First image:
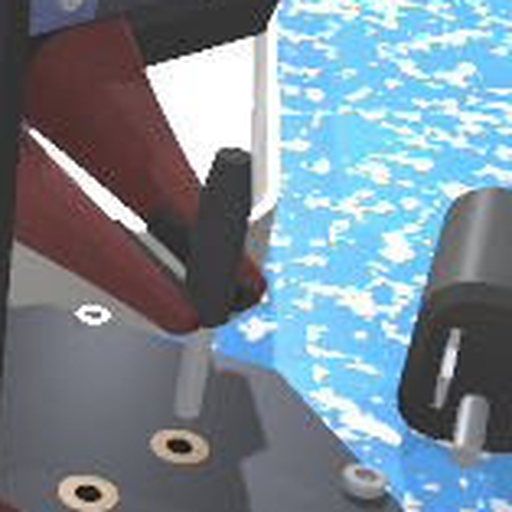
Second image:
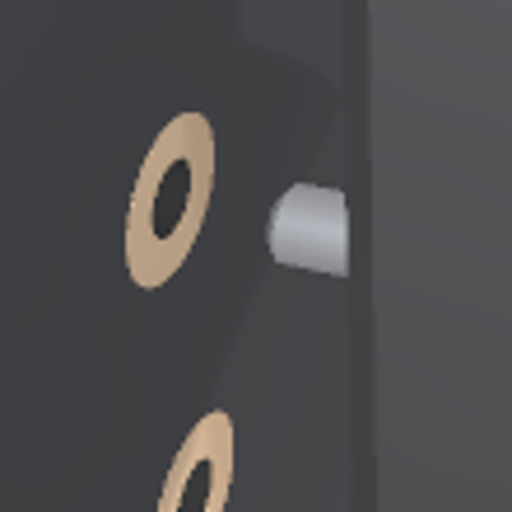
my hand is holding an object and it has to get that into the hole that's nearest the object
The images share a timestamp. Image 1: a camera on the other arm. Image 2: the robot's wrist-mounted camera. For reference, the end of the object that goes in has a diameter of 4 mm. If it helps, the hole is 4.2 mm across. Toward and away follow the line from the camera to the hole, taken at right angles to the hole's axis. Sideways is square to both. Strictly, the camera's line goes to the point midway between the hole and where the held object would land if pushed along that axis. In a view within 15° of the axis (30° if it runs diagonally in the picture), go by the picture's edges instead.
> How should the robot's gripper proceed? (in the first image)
It's lined up and straight, so guide it straight in.
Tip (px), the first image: (185, 413)
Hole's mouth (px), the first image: (179, 446)
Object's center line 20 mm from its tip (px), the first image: (206, 303)
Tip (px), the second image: (279, 220)
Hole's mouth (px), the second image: (171, 198)
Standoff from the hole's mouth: 6.4 mm
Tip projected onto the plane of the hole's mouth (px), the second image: (171, 198)
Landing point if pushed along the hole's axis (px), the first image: (179, 446)
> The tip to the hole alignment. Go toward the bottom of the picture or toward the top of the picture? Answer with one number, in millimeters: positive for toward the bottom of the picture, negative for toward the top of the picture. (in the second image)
0.0
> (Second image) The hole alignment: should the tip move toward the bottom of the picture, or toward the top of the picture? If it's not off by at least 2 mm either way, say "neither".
neither
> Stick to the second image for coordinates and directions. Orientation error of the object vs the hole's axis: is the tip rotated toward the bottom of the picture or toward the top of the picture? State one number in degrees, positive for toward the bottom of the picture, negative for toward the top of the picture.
0
